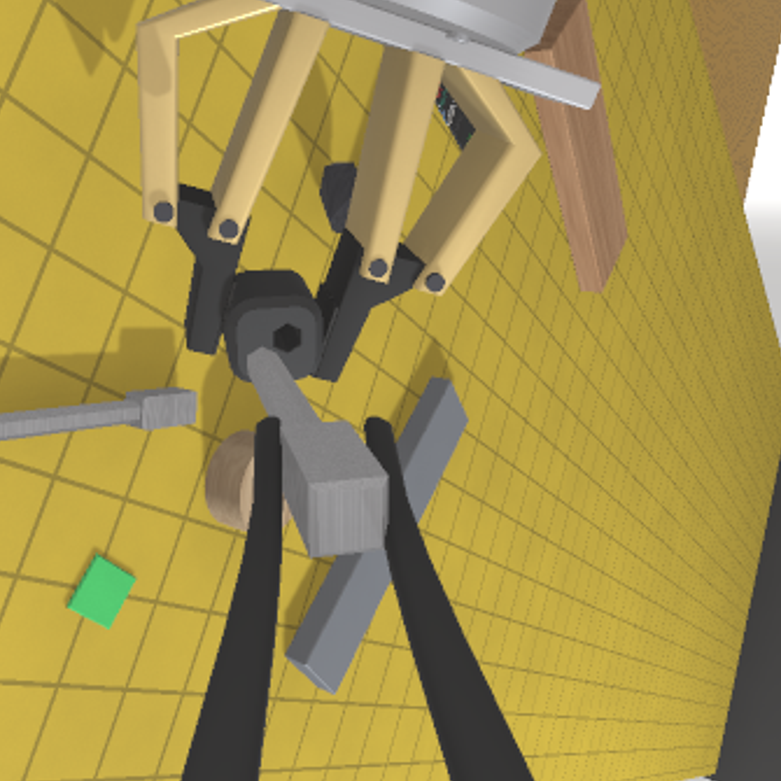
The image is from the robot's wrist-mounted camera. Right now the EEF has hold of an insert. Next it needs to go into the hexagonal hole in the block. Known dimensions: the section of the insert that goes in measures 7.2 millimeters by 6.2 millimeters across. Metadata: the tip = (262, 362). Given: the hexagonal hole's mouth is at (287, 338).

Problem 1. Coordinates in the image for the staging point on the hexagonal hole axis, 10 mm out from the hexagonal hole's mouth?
(294, 355)
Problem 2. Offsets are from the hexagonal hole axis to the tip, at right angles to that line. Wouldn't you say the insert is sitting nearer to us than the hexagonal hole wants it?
Yes
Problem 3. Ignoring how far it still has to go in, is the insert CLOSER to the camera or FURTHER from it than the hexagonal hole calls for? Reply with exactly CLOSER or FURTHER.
CLOSER
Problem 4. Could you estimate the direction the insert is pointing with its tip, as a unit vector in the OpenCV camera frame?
[-0.16, -0.27, 0.95]
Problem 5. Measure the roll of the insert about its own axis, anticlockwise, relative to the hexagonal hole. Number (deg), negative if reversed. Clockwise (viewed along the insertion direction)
-1
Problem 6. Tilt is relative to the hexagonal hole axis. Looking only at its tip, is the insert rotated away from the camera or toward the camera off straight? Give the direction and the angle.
Away from the camera, 8°
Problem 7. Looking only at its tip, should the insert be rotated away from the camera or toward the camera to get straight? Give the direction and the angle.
Toward the camera, 8°
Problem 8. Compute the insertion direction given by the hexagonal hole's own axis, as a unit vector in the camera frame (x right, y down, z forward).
[-0.14, -0.42, 0.90]
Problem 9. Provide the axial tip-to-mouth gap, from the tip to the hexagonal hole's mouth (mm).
26.0 mm
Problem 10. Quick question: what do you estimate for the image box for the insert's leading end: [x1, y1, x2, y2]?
[249, 349, 274, 376]
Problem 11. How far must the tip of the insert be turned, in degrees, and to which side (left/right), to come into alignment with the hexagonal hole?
4 degrees, right
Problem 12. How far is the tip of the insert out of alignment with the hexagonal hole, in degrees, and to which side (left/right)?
4 degrees, left
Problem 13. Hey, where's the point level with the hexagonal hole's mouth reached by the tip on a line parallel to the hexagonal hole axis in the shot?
(247, 316)
